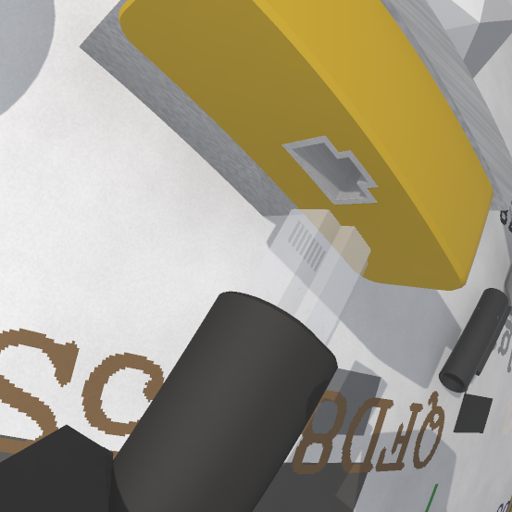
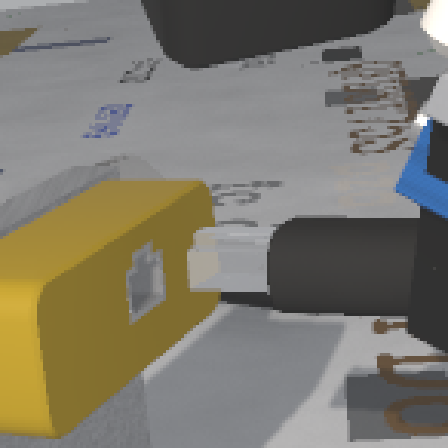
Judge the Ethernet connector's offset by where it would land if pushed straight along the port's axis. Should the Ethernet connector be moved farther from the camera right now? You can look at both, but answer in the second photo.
No

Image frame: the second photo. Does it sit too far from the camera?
Yes.

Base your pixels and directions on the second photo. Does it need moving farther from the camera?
No.

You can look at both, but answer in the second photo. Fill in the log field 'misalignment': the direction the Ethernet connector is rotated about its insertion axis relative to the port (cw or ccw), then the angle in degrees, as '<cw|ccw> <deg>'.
cw 4

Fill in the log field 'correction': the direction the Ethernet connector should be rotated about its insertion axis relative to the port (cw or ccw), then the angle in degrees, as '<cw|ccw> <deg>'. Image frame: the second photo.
ccw 4

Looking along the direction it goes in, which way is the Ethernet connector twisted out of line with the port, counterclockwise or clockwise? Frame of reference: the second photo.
It's twisted 4° clockwise out of line.

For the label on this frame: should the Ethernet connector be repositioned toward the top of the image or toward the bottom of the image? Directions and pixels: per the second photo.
Bottom
